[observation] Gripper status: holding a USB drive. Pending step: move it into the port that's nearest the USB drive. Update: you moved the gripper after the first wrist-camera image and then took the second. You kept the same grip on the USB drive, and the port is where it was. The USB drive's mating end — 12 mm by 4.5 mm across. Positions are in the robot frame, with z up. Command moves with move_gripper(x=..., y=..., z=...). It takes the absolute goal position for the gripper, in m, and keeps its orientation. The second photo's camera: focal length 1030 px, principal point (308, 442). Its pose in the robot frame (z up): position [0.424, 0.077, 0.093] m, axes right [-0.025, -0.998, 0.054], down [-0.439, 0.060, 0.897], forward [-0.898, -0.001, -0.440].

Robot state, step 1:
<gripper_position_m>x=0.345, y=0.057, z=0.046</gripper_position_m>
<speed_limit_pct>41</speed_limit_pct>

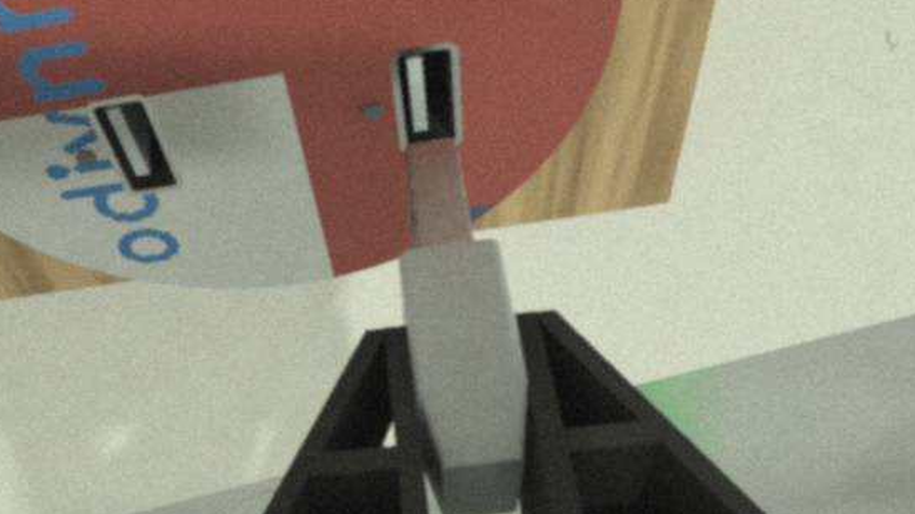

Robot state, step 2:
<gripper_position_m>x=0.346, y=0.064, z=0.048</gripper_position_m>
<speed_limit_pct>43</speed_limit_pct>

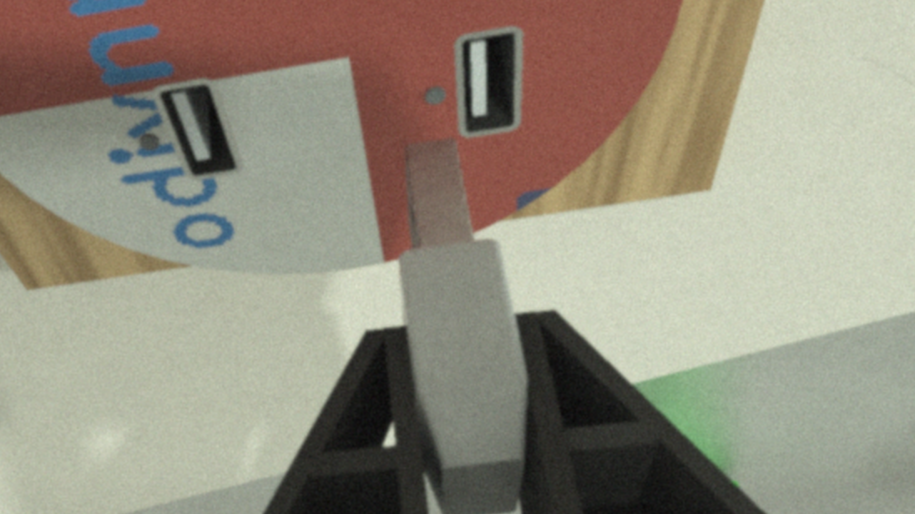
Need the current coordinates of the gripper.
x=0.346, y=0.064, z=0.048

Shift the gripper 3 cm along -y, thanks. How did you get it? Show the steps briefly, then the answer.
Now at x=0.346, y=0.064, z=0.048
Move by x=0.000, y=-0.030, z=0.000
x: 0.346 + 0.000 = 0.346
y: 0.064 - 0.030 = 0.034
z: 0.048 + 0.000 = 0.048
Answer: move_gripper(x=0.346, y=0.034, z=0.048)
